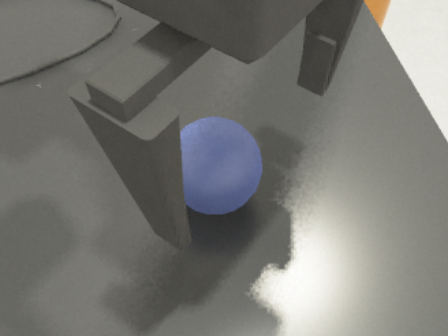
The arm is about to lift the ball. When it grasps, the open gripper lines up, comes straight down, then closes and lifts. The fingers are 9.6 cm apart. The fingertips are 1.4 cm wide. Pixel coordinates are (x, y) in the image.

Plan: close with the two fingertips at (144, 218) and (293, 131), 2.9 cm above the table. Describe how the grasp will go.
It's held firmly, and lifts cleanly.
